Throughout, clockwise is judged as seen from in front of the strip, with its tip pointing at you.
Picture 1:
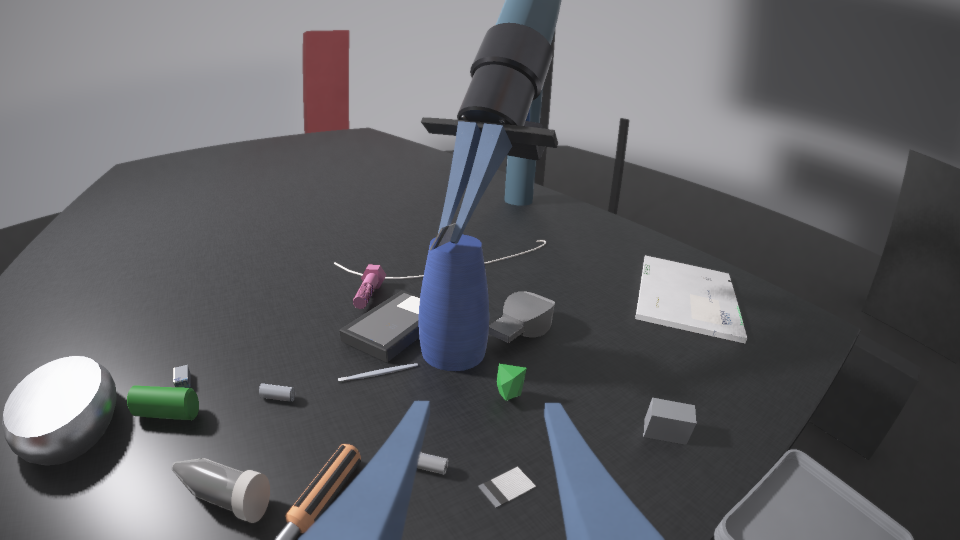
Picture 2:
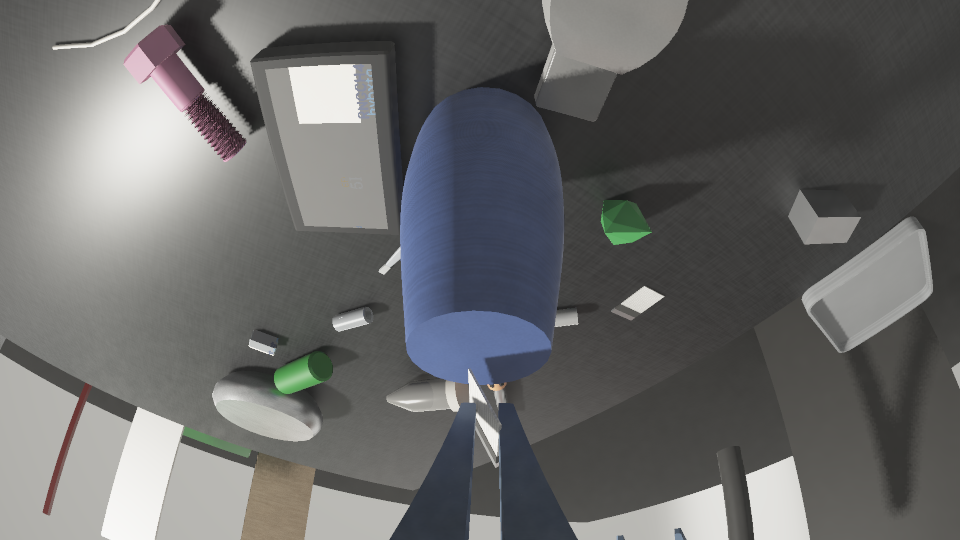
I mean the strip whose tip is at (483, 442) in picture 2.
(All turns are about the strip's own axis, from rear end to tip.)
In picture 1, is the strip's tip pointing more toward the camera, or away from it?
toward
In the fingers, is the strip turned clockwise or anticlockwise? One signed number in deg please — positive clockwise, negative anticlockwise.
26
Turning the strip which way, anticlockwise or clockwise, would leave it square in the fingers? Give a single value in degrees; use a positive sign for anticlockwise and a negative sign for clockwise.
26
